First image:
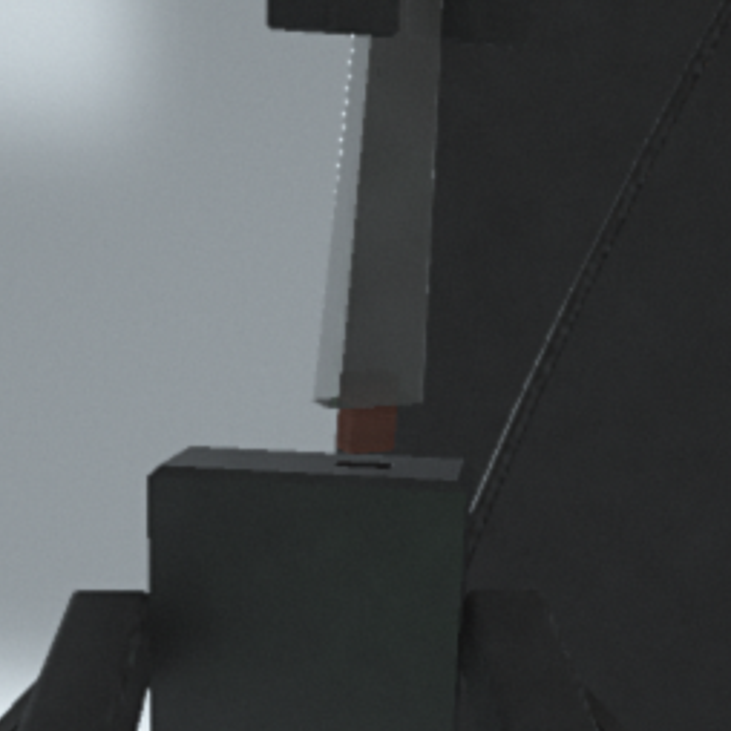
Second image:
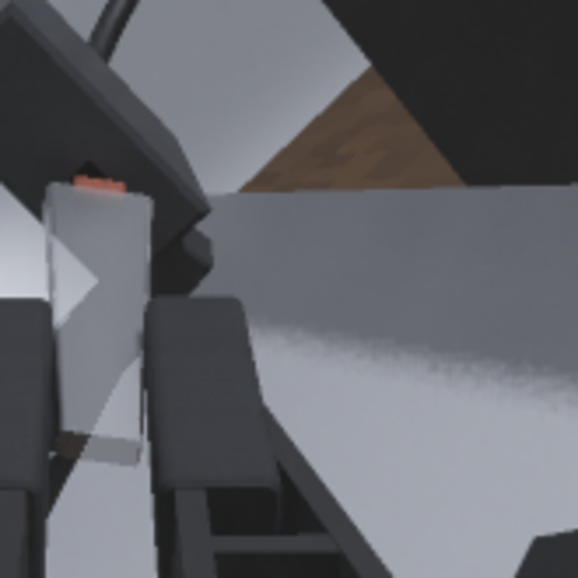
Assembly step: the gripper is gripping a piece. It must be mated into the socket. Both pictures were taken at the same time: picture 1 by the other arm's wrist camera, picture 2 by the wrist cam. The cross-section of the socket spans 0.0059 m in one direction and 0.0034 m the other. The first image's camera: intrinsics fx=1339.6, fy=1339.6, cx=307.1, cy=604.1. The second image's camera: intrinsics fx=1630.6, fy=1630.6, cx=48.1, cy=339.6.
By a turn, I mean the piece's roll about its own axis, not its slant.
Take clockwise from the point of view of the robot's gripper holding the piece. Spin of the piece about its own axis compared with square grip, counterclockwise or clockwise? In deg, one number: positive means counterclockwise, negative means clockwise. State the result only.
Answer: -9
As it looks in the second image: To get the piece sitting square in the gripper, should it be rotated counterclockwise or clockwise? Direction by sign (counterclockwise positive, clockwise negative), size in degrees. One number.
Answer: 9
